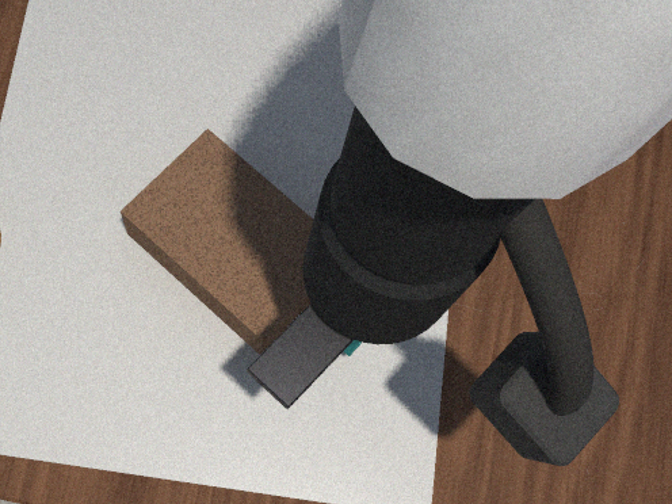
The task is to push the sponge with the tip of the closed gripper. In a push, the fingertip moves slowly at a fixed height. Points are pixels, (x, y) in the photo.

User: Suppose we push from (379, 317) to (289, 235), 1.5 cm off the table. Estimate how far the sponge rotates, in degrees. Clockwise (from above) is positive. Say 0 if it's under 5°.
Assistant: -16
